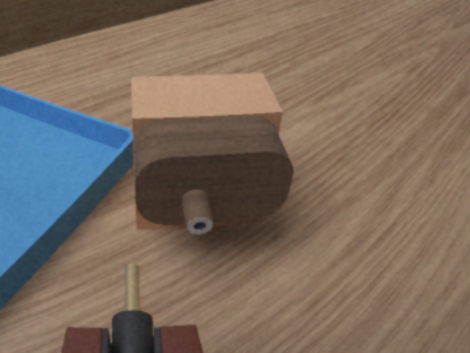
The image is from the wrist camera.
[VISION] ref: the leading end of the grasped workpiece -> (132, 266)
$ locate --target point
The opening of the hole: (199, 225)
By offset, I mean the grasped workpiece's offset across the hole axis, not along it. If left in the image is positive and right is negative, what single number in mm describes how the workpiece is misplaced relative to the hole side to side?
+21.7 mm
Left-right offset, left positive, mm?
21.7 mm
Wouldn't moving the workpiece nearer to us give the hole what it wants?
No
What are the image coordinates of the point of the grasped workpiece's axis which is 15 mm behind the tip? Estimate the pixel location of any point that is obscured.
(132, 310)
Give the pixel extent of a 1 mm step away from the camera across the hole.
1.9
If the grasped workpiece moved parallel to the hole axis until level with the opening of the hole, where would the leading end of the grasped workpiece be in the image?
(131, 207)
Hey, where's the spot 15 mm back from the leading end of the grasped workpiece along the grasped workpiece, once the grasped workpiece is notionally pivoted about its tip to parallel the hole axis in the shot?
(132, 310)
